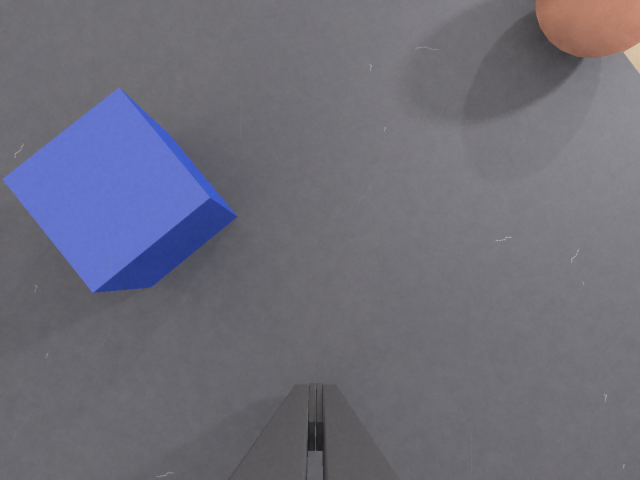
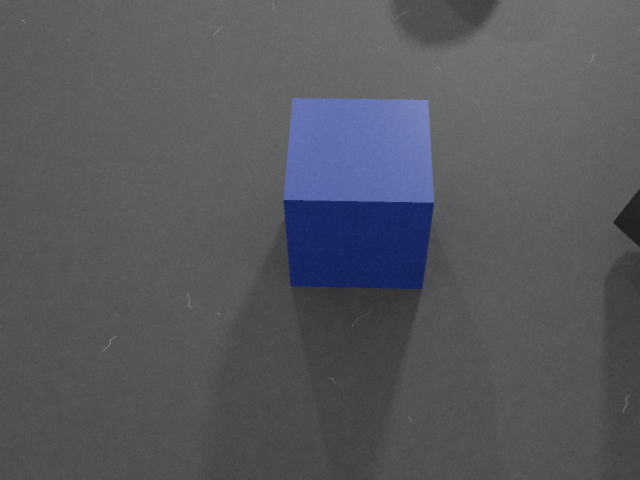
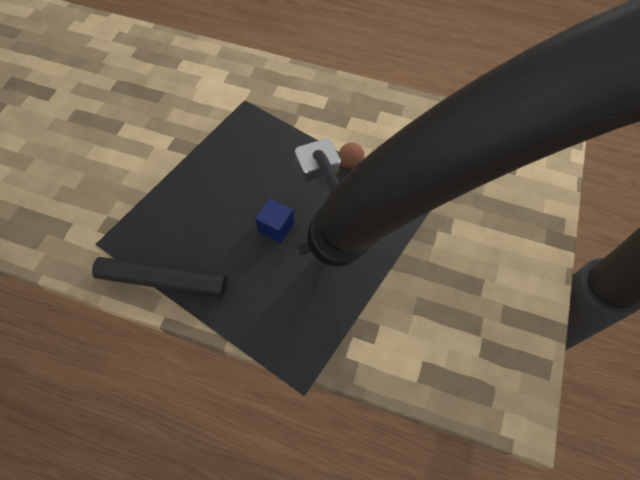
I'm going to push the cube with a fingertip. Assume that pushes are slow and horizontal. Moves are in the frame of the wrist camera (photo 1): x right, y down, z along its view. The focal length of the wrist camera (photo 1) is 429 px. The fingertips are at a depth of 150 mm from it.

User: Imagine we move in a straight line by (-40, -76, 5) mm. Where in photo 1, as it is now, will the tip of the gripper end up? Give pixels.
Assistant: (204, 181)

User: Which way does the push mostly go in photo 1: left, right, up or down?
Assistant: up

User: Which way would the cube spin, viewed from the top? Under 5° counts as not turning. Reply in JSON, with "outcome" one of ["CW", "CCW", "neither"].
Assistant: {"outcome": "CCW"}
